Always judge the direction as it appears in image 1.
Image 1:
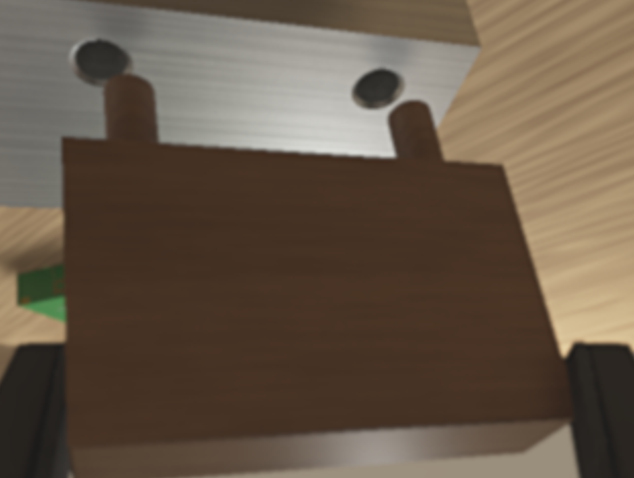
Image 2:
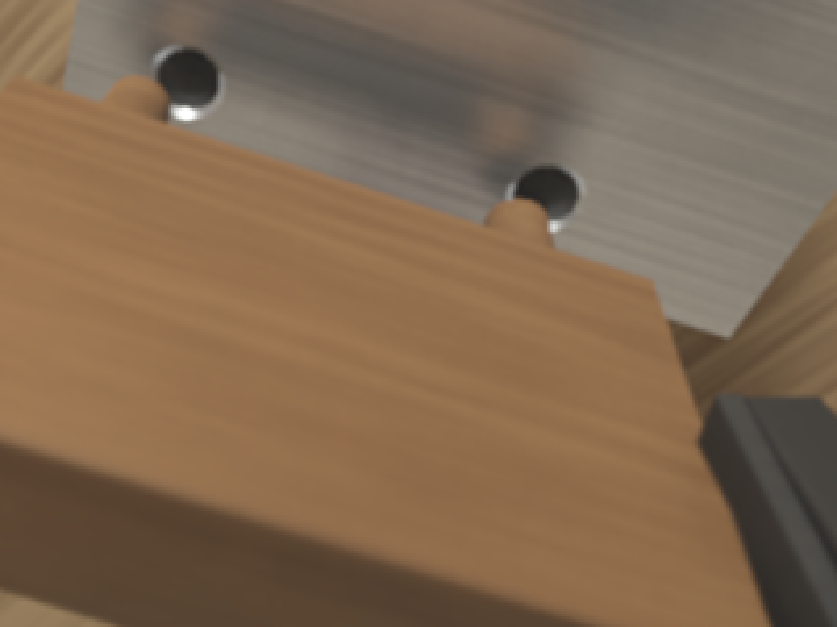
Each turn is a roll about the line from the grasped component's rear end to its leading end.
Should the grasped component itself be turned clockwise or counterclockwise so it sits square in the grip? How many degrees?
counterclockwise, 15.4°

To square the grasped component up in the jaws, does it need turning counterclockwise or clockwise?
counterclockwise

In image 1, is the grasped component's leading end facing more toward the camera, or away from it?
away
